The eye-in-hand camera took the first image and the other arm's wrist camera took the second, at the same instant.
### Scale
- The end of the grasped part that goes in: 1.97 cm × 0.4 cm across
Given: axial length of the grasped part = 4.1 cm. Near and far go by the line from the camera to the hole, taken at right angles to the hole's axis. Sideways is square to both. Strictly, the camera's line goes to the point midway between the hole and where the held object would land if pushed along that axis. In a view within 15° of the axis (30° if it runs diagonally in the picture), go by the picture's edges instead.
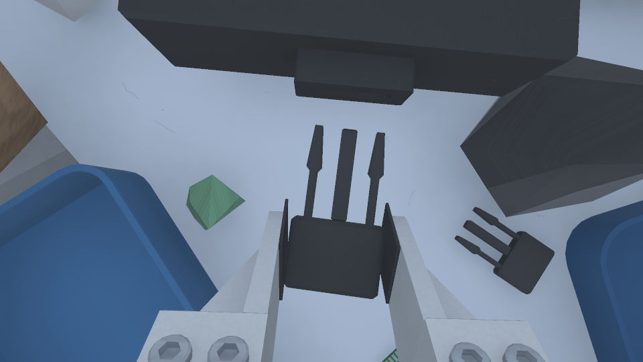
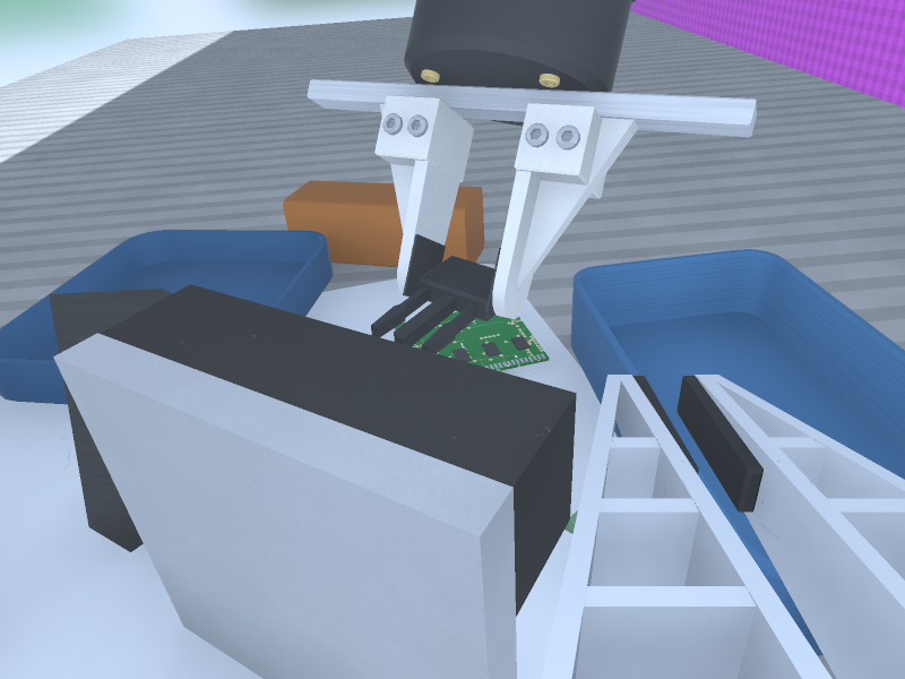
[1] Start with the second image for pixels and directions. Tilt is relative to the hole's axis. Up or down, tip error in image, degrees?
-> Up 2°
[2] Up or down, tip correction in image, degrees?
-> Down 2°
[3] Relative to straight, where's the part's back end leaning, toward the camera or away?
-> It's leaning toward the camera.
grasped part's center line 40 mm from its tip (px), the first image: (330,286)
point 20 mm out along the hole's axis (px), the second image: (423,322)
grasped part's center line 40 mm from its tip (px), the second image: (482,275)
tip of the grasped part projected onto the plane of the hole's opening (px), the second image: (376,361)
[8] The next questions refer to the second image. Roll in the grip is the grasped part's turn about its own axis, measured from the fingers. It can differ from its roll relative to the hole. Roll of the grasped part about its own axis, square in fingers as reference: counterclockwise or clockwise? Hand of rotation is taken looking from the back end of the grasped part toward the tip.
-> counterclockwise
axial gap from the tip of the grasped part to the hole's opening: 9 mm
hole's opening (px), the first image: (351,94)
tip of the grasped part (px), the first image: (349,130)
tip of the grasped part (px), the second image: (399,342)
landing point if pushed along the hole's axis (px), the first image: (352,94)
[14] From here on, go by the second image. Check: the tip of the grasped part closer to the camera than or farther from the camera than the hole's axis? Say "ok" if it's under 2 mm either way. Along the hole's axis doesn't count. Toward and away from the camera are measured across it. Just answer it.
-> ok
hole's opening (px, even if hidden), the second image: (377,362)
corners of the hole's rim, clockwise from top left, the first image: (311,87), (392,95), (388,100), (311,93)
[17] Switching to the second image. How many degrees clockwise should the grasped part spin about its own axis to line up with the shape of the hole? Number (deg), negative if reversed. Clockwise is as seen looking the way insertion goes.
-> 5
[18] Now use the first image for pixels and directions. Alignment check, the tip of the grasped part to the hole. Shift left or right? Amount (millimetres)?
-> 0 mm
